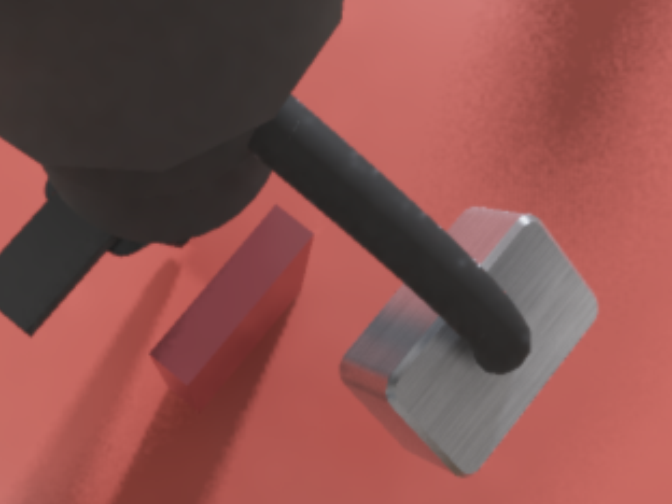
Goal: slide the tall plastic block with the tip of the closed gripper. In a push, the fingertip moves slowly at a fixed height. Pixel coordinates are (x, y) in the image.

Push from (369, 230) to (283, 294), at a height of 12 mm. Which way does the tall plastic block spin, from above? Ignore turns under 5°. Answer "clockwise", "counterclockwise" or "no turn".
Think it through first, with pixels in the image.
In the image, it goes mostly left.
The center of mass is at (234, 318). Projected to the push's height, it's at (234, 331).
The push's line passes through the center of mass.
Pushing left, through the center of mass, slides it with almost no turn.
Answer: no turn
